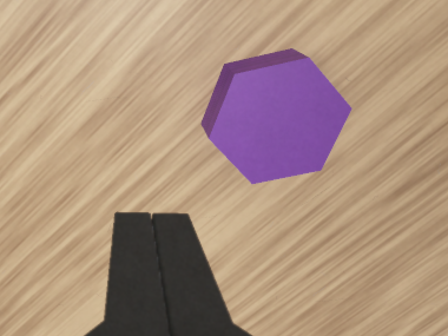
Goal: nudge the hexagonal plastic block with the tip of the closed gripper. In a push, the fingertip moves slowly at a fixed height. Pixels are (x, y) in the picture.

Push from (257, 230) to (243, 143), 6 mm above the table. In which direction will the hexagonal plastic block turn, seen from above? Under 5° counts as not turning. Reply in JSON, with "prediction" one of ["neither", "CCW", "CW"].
{"prediction": "CW"}

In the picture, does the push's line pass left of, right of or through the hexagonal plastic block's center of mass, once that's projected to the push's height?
Left of it

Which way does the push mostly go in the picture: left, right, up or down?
up
